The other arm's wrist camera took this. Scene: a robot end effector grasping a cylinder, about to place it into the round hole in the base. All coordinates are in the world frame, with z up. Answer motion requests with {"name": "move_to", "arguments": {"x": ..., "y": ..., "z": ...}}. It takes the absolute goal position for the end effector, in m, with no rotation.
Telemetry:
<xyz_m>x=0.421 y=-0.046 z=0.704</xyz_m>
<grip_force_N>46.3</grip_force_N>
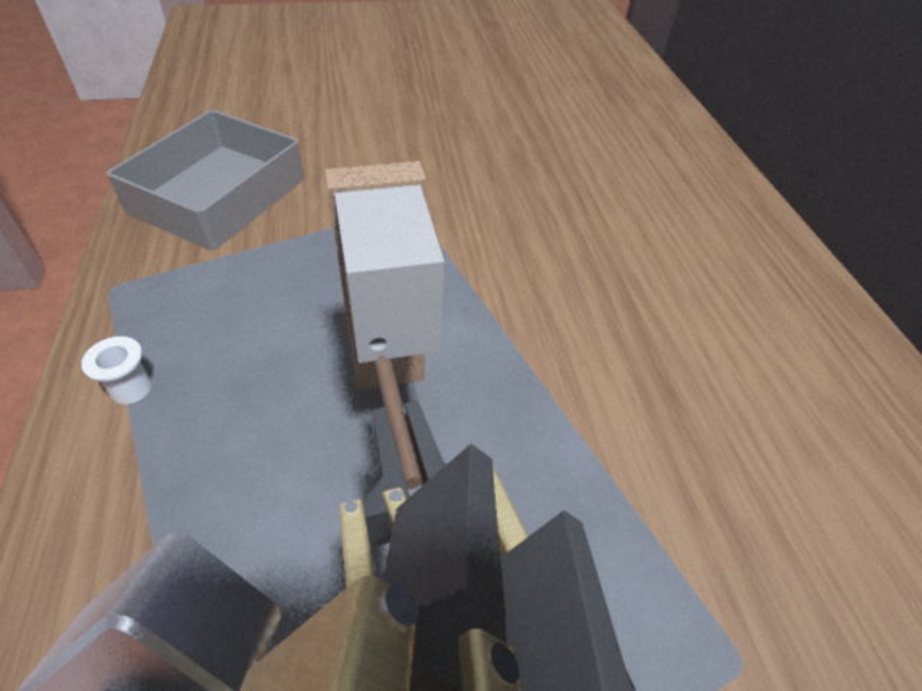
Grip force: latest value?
46.3 N
